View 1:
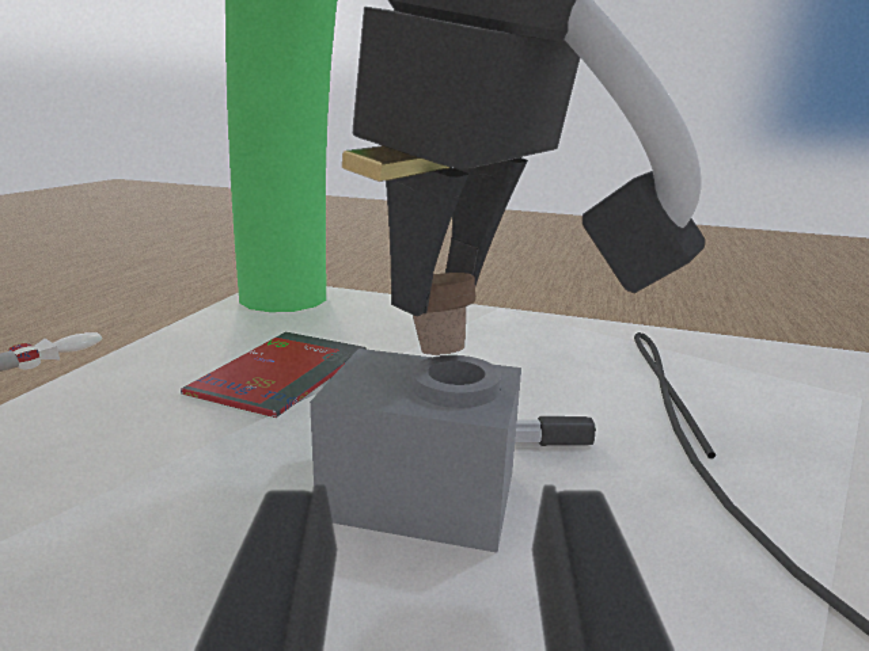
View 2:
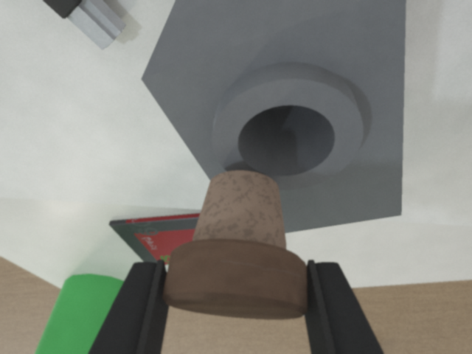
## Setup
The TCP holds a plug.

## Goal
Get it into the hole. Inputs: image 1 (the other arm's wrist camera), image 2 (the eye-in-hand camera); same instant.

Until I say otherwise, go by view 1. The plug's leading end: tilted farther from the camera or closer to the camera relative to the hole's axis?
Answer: Closer

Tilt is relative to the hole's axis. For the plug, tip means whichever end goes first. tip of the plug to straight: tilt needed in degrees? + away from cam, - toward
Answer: +8°

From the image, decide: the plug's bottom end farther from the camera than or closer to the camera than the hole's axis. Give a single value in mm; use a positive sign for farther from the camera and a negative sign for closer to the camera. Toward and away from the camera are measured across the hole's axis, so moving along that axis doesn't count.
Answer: 15.8

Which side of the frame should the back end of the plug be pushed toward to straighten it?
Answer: Right

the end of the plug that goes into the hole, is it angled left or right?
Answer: right
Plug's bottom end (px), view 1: (443, 349)
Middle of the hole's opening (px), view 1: (456, 372)
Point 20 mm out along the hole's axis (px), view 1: (458, 328)
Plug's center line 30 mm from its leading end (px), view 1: (436, 282)
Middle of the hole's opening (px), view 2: (285, 144)
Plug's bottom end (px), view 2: (243, 188)
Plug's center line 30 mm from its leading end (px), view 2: (234, 302)
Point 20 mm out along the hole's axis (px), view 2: (291, 209)
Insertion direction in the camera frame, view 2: [0.04, -0.76, 0.65]
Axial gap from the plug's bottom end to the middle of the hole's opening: 3.8 mm
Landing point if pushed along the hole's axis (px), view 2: (244, 178)
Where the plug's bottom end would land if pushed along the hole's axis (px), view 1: (442, 356)

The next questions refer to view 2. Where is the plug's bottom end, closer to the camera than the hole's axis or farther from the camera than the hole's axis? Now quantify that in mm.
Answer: Farther, 12.7 mm

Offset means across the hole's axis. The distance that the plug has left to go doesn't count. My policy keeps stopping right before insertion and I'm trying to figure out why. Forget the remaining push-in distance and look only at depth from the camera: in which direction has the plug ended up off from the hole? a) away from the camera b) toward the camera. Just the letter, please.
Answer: a

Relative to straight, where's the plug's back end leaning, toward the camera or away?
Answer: It's leaning away from the camera.

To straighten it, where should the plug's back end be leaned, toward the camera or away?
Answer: It should be leaned toward the camera.
